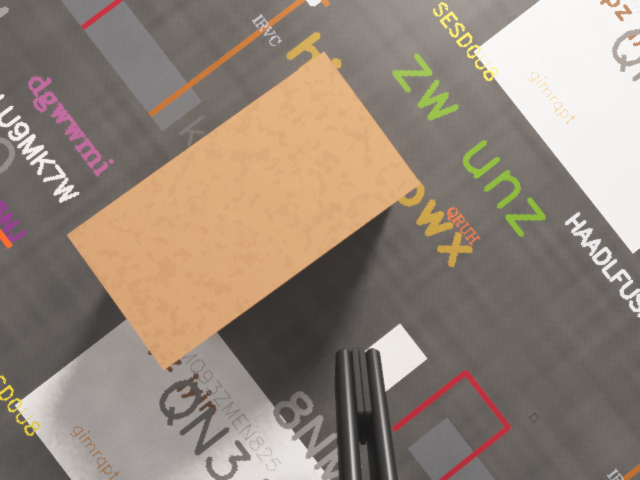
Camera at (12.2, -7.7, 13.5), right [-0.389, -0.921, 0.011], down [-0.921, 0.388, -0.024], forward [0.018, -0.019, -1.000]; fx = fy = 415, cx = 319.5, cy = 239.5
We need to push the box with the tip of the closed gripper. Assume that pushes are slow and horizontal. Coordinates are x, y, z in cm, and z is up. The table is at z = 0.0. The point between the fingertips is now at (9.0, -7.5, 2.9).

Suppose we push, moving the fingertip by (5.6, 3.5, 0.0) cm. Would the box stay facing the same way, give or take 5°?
No.

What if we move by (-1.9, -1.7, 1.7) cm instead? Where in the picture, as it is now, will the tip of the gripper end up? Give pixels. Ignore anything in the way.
(473, 438)

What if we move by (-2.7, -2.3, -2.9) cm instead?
(444, 388)
